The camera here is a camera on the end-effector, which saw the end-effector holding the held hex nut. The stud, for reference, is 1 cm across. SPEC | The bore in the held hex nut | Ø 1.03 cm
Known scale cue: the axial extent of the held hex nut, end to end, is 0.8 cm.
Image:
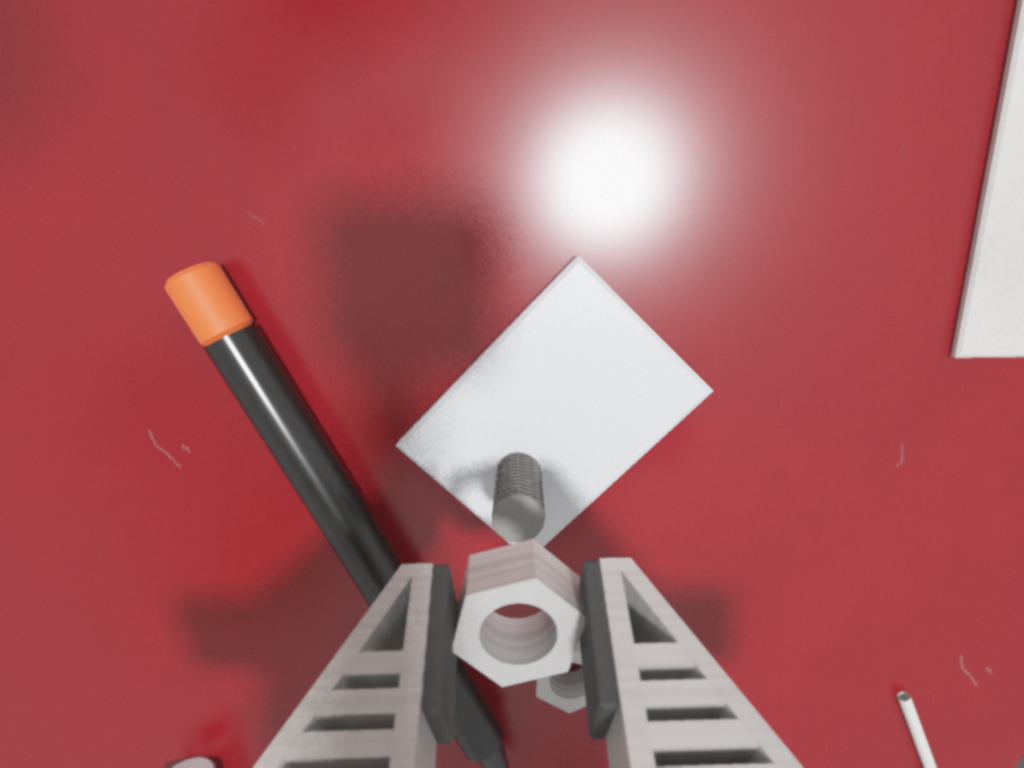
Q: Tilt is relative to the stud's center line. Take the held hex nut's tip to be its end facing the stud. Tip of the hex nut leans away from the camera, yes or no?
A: No
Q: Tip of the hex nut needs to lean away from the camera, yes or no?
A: Yes
